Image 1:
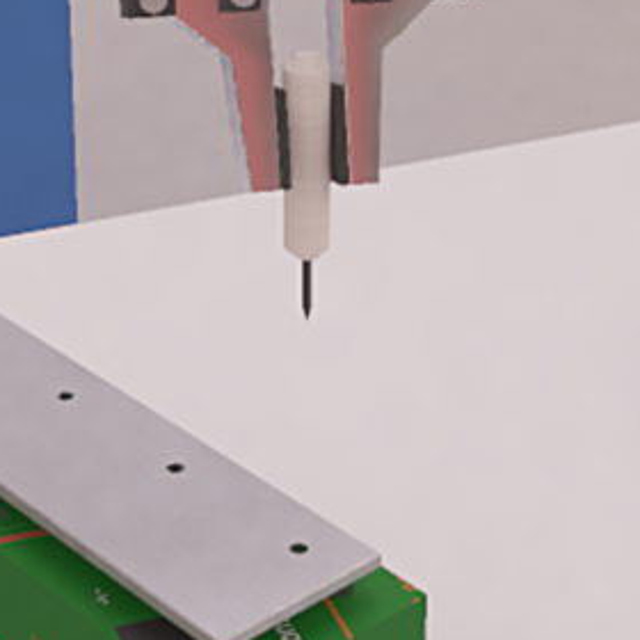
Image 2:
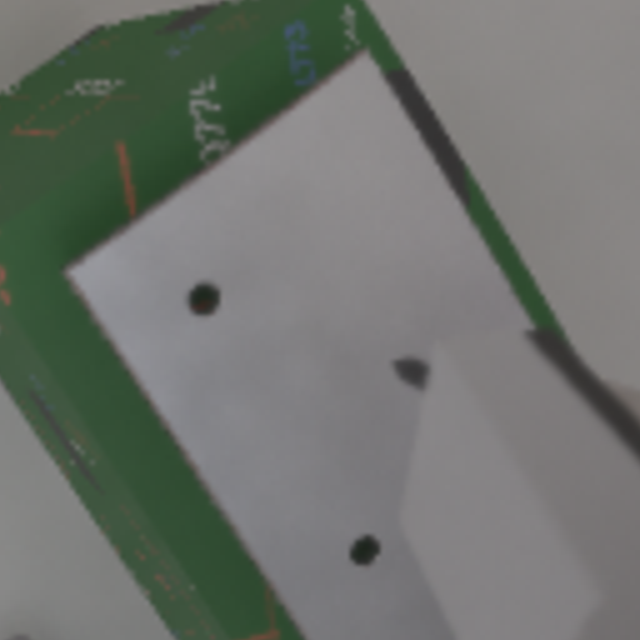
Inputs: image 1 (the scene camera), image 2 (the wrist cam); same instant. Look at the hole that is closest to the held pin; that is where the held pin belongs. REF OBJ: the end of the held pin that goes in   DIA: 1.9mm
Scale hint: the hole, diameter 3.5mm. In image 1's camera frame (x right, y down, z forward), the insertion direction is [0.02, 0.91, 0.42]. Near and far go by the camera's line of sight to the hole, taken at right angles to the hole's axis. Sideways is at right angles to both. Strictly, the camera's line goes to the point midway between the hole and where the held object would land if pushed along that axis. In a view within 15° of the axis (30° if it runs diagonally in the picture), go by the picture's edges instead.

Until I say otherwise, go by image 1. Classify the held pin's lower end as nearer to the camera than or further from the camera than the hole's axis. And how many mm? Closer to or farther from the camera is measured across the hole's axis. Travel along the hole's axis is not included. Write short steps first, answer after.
Image 1: tip at [306, 320], hole at [298, 548]
Image 2: tip at [392, 362], hole at [204, 299]
Let g be the gap along the axis, d the offset away from image 1's camera, and s the offset to the right in image 1
s ≈ 1.0 mm
In image 1 it looks 39.6 mm out along the axis: 0.81 g + 0.58 d = 39.6
In image 2 it looks -0.9 mm across the axis (down is positive): 0.97 d + 0.24 s = -0.9
Solving: g = 49.7 mm, d = -1.2 mm
Answer: Nearer, 1.2 mm

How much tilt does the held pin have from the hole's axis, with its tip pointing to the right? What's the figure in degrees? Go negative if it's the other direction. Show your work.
Tip at [306, 320]
50 mm back along its center line: [306, 57]
If it were straight, that would be at [310, 61]
The difference has a component of 4.1 px to the left
At about 5.97 px/mm, that's 4.1 / 5.97 = 0.7 mm
Its tail end leans asin(0.7 / 50) = 1° that way, so its tip points to the right
Answer: +1

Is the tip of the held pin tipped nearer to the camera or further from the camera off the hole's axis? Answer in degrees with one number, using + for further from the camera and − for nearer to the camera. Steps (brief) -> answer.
If it were straight, the held pin would be seen about 60° from end-on
It's seen about 62° from end-on
Its tail end leans 62 - 60 = 2° further from the camera, so its tip points nearer to the camera
Answer: -2

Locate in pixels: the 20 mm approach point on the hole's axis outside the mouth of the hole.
[299, 457]

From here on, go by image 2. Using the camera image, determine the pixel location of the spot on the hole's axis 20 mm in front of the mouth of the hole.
[269, 325]

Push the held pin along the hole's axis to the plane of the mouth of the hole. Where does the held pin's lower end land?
[198, 287]

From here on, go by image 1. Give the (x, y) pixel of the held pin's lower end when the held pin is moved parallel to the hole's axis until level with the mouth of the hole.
[303, 551]
